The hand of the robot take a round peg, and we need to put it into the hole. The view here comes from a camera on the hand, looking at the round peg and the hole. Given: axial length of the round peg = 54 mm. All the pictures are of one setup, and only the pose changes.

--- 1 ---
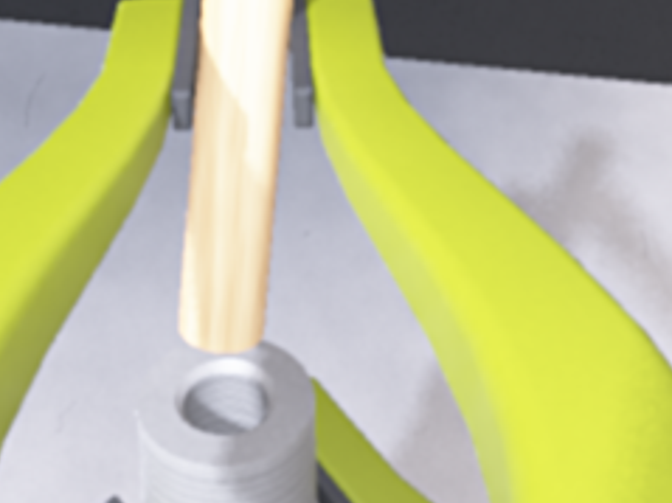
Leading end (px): (222, 326)
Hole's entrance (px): (225, 396)
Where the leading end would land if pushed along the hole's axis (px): (225, 409)

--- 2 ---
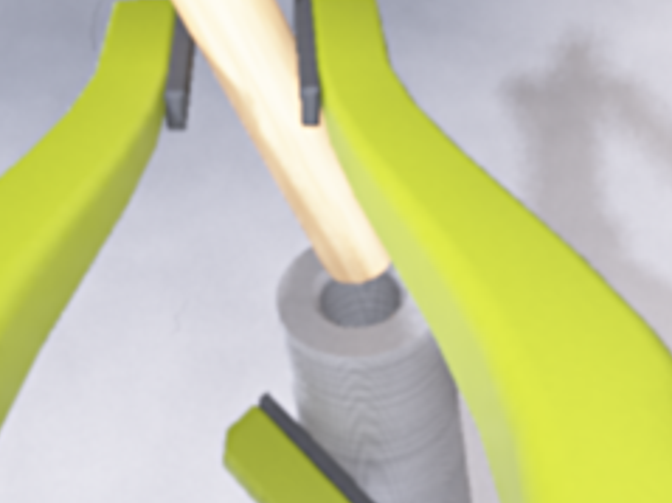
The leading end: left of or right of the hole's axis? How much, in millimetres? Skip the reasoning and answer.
Right, 0.7 mm
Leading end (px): (358, 247)
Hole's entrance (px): (359, 290)
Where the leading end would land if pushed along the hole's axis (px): (363, 276)

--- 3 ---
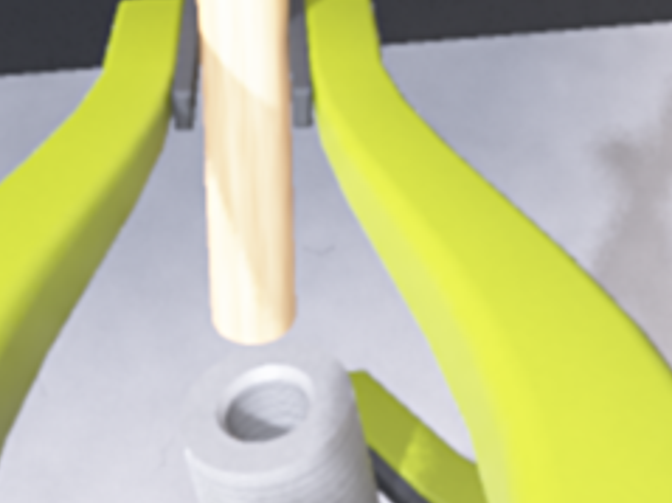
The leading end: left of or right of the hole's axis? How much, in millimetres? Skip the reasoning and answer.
Right, 1.5 mm
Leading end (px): (254, 314)
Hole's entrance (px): (265, 403)
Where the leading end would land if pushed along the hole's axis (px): (276, 396)

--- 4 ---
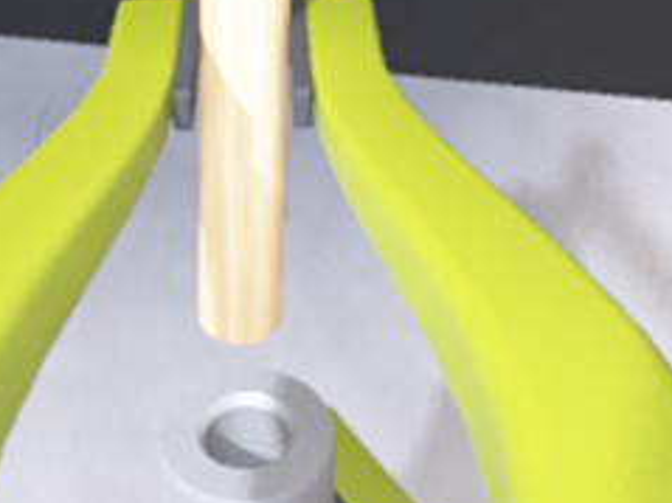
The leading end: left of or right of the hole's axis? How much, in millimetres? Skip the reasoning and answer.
Left, 0.1 mm
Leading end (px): (240, 314)
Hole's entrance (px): (246, 429)
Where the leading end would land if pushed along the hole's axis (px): (245, 429)

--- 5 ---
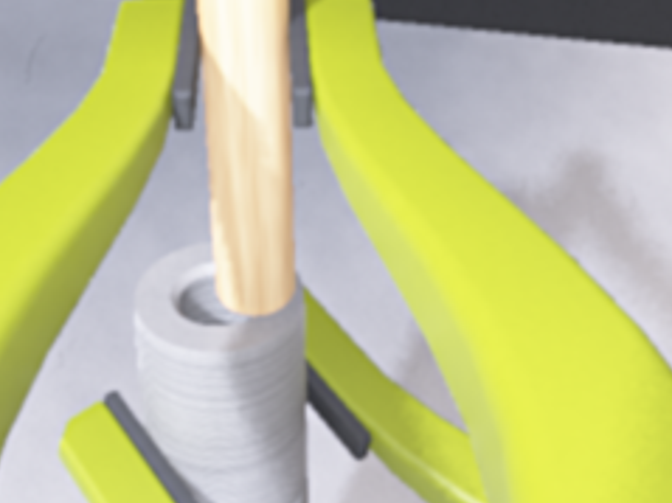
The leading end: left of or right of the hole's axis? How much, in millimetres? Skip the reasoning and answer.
Right, 4.5 mm
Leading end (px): (255, 283)
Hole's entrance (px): (219, 293)
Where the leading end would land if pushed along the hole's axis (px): (256, 297)
